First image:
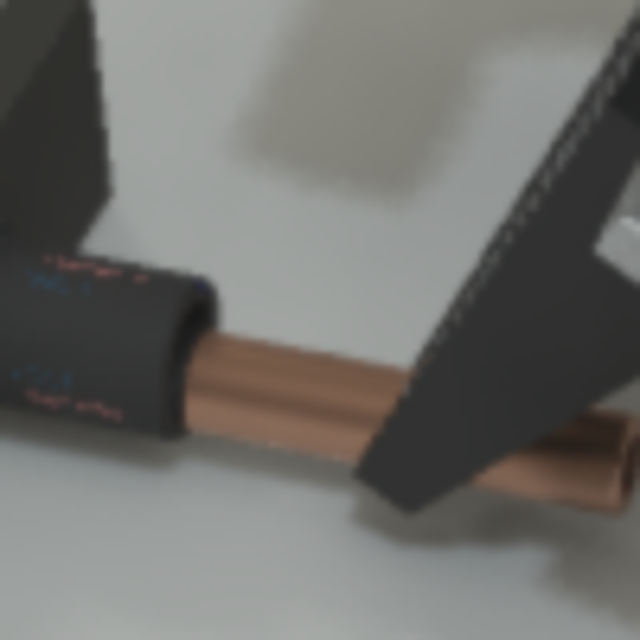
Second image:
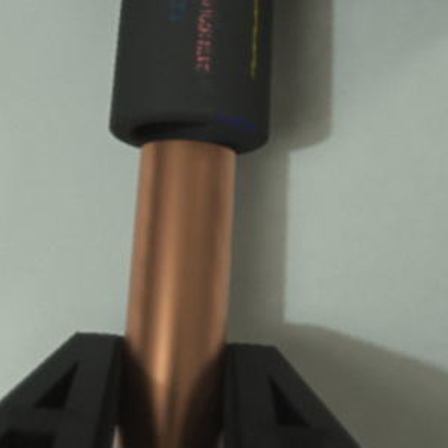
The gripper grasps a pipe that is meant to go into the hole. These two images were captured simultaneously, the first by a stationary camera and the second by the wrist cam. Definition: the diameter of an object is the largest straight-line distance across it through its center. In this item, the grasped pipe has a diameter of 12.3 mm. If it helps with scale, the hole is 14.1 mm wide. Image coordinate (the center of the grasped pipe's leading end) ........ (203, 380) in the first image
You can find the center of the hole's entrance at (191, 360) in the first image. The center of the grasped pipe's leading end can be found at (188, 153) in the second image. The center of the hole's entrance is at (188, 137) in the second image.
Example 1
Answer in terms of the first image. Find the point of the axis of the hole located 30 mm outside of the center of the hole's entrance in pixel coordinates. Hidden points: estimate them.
(429, 407)
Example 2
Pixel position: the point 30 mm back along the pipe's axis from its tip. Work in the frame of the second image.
(171, 400)
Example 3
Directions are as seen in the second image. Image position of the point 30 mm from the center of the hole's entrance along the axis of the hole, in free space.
(171, 389)
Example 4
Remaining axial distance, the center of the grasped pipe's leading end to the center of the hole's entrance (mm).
1.3 mm
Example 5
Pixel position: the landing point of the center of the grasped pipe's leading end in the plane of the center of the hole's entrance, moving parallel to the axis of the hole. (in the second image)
(188, 143)
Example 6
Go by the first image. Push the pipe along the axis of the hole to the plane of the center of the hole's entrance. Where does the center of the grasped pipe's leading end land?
(193, 378)
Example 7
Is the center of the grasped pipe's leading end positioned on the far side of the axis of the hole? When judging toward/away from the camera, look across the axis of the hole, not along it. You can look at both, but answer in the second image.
Yes
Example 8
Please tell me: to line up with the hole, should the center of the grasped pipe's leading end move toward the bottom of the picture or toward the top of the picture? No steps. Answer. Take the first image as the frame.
Up
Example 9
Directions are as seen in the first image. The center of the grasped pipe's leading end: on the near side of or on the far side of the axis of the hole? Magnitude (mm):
Far side, 1.9 mm
